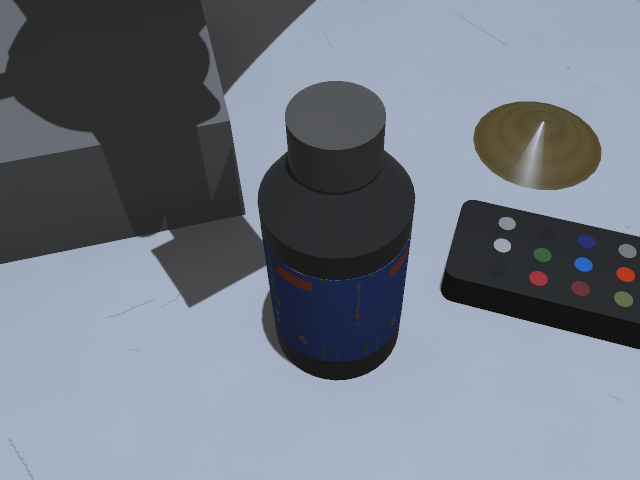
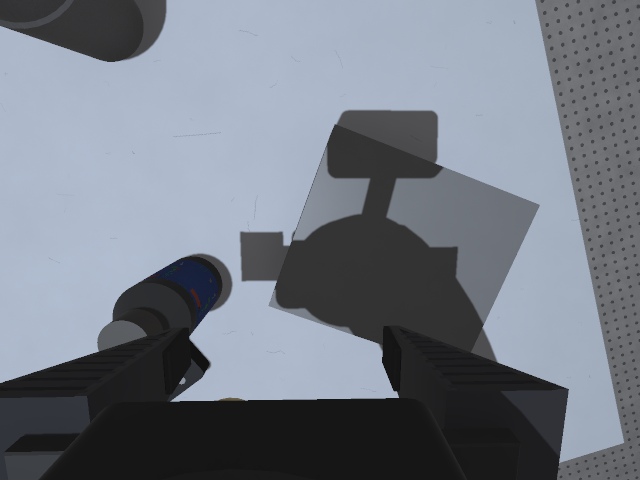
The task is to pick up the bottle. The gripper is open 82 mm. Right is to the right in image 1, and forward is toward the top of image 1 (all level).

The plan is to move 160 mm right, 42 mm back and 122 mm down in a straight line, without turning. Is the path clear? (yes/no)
no
